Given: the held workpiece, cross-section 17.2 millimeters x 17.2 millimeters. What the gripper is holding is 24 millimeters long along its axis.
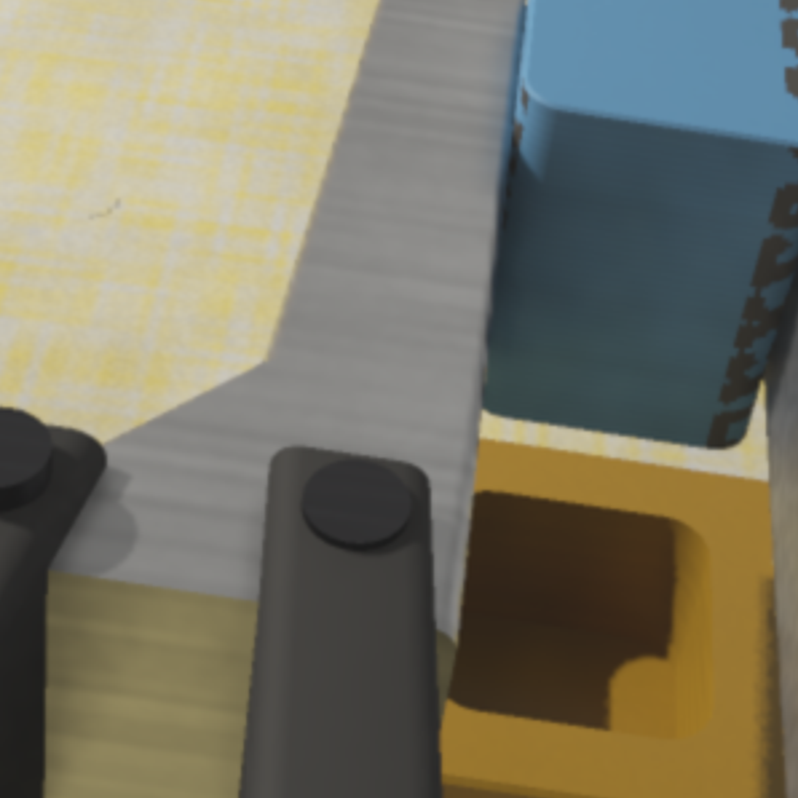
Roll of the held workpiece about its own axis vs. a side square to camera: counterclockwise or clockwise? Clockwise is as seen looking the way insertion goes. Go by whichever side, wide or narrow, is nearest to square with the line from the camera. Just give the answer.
Counterclockwise
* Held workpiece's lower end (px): [609, 337]
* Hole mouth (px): [575, 608]
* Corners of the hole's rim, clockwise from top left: [450, 484], [710, 523], [714, 747], [424, 703]
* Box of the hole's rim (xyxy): [424, 484, 714, 747]
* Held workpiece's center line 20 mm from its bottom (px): [668, 85]
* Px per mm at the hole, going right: 14.3
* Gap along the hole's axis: 25.9 mm
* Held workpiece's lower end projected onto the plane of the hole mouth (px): [549, 604]
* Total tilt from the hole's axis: 0°
